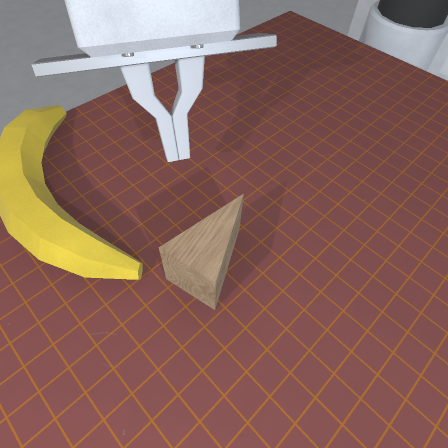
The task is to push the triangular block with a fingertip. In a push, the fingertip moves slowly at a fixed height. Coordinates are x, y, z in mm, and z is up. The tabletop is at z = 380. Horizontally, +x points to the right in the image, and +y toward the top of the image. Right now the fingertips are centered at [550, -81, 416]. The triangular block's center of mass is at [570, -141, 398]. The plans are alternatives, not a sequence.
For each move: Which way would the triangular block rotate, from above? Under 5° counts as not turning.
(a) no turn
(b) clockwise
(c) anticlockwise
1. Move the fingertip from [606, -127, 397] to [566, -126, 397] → c
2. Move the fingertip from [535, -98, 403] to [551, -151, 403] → c
